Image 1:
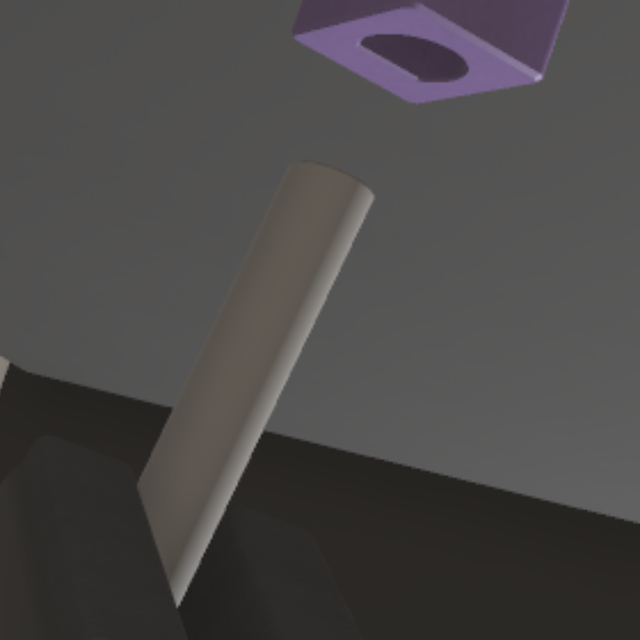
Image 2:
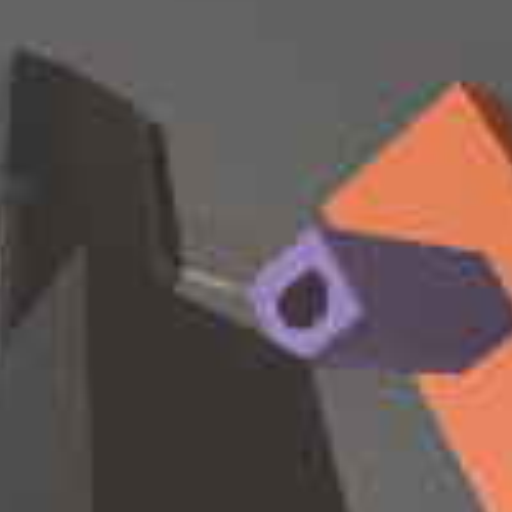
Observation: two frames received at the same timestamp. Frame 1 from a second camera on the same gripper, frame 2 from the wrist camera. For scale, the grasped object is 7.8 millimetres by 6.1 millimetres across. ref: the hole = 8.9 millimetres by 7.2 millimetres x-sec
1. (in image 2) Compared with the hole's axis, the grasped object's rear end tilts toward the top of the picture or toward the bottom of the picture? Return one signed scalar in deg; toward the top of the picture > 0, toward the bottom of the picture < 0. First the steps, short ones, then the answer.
Tip at (240, 262)
10 mm back along its center line: (194, 247)
If it were straight, that would be at (192, 256)
The difference has a component of 8.5 px toward the top of the picture
At about 7.66 px/mm, that's 8.5 / 7.66 = 1.1 mm
Its rear end leans asin(1.1 / 10) = 6° that way, so its tip points toward the bottom of the picture
=> 6

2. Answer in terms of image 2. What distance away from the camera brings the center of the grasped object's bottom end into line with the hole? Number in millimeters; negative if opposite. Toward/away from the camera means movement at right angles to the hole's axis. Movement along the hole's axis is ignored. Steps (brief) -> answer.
Image 2: tip at (240, 262), hole at (301, 297)
Image 1: tip at (332, 179), hole at (411, 58)
Let g be the gap along the axis, d the offset away from image 2's camera, and s the offset downward in image 2
s ≈ -3.8 mm
In image 2 it looks 8.8 mm out along the axis: 0.6 g + 0.8 d + 0.01 s = 8.8
In image 1 it looks 11.1 mm out along the axis: 0.93 g + 0.36 d - 0.08 s = 11.1
Solving: g = 10.3 mm, d = 3.3 mm
=> -3.3

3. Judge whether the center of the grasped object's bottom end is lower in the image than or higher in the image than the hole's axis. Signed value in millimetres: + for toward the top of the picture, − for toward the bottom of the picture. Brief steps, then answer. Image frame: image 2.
Tip at (240, 262), hole at (301, 297)
Gap along the axis ≈ 10.4 mm
Pushed straight in, it lands at (287, 268)
Its miss has a component of 26.7 px toward the top of the picture
Scale that way ≈ 7.11 px/mm
Offset = 26.7 / 7.11 = 3.8 mm
=> 3.8

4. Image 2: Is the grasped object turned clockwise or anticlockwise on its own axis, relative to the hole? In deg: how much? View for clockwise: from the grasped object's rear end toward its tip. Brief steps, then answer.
Across its tip, its midline runs from (220, 278) to (261, 247)
Matched to the hole, that would run from (220, 278) to (261, 246)
So it's rolled about 2° clockwise
=> 2° clockwise
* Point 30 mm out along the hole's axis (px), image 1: (295, 394)
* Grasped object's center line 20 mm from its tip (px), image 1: (232, 387)
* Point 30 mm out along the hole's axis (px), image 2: (156, 281)
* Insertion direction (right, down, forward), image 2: [0.73, 0.22, 0.65]
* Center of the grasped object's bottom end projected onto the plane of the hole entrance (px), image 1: (370, 67)

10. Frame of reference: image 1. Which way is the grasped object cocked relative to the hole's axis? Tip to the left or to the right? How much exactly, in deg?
6° right

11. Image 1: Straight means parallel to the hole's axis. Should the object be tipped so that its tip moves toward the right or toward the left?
Its tip should move toward the left.

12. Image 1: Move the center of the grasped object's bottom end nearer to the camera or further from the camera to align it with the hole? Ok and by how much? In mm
4.0 mm nearer

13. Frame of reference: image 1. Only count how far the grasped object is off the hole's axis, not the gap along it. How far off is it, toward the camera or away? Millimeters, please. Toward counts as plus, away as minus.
-4.0 mm
